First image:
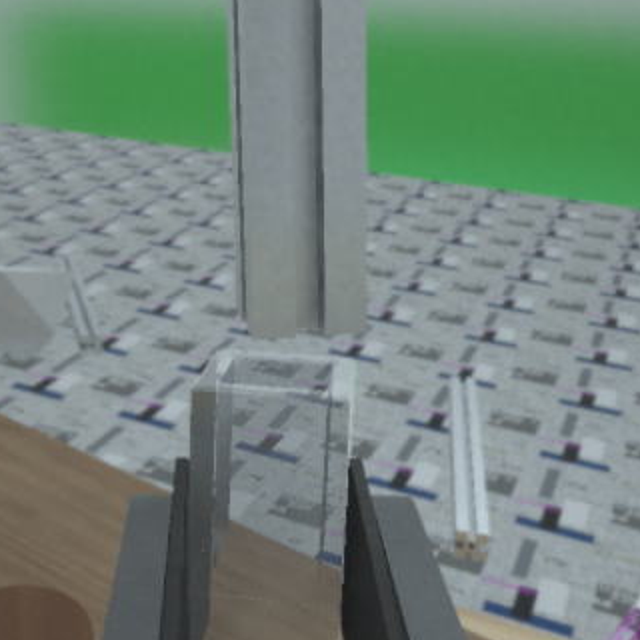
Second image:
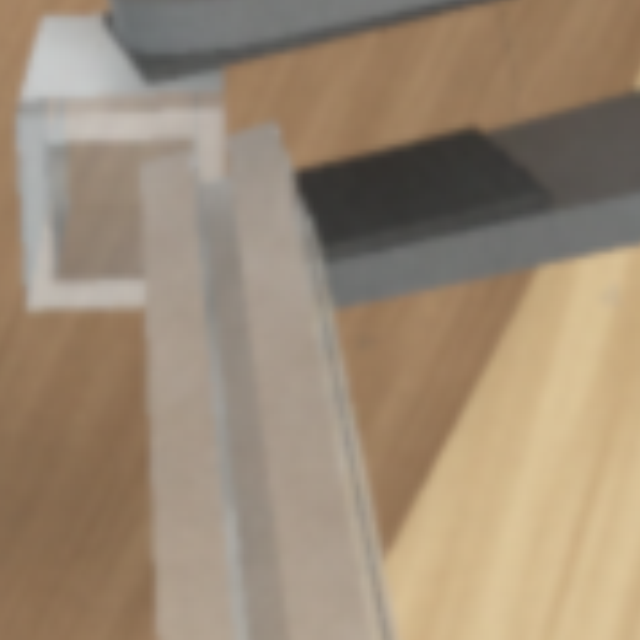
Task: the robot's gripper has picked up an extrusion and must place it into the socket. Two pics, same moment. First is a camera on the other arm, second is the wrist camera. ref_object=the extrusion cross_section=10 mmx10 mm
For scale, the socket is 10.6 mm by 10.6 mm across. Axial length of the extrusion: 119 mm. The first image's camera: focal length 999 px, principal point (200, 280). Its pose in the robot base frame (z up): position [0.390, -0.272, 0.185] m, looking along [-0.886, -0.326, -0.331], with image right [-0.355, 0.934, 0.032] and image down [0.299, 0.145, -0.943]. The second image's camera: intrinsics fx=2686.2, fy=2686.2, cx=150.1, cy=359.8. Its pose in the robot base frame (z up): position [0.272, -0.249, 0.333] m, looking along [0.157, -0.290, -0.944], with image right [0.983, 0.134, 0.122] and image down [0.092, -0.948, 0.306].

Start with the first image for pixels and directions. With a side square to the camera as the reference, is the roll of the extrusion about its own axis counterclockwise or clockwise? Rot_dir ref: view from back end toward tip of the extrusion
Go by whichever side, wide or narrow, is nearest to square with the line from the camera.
Counterclockwise
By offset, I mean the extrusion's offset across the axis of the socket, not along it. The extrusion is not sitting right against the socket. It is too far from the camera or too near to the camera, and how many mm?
Too near to the camera, by 8 mm.
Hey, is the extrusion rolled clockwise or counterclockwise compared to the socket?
Counterclockwise
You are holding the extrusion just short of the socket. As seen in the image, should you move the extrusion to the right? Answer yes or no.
No
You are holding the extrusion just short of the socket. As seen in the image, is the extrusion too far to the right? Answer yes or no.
Yes
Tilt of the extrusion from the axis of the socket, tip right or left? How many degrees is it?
Right, 3°
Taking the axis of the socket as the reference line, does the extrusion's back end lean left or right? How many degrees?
Left, 3°
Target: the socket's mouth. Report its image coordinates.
(278, 371)
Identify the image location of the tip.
(298, 322)
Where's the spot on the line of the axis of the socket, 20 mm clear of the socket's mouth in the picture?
(286, 172)
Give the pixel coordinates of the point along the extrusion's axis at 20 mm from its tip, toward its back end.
(294, 100)
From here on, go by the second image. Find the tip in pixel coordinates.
(230, 206)
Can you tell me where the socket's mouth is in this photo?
(122, 213)
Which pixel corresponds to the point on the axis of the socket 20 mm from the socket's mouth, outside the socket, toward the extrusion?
(112, 301)
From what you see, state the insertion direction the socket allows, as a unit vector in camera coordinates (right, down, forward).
[0.02, -0.35, 0.94]
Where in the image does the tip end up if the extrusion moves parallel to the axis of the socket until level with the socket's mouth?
(229, 178)
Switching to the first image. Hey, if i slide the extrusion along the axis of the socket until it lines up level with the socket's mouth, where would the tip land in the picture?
(295, 395)
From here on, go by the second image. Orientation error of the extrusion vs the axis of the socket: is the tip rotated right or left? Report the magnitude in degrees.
Left, 2°
